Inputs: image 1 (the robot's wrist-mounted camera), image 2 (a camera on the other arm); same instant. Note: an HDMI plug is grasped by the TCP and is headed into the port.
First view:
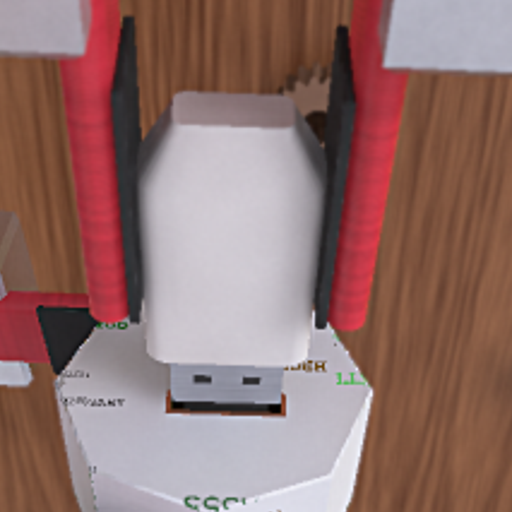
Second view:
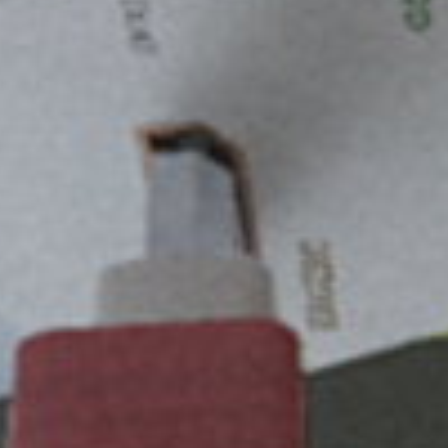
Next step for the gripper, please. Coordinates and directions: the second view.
It's lined up and straight, so push it straight in.
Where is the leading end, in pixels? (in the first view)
[226, 390]
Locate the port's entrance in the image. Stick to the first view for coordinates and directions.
[226, 398]
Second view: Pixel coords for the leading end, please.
[203, 226]
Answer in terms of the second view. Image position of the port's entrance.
[203, 209]
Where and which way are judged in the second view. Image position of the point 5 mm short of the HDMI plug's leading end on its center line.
[202, 294]
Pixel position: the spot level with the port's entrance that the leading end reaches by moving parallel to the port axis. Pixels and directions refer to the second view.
[203, 209]
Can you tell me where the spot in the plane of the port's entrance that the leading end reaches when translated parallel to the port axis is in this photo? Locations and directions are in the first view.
[226, 398]
